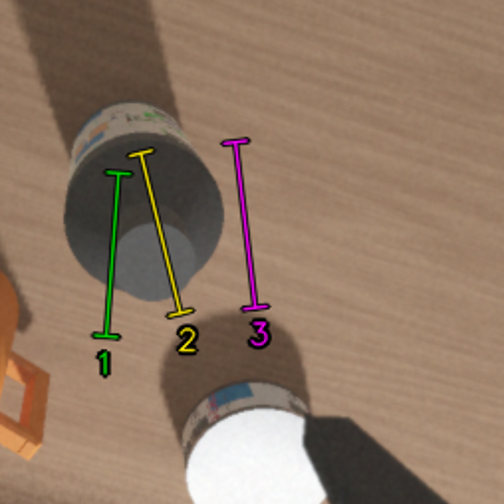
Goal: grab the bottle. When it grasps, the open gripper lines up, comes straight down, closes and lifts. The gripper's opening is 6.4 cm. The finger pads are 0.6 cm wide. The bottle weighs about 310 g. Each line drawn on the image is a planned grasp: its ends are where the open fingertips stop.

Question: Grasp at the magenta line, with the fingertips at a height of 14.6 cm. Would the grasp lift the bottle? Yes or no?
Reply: No
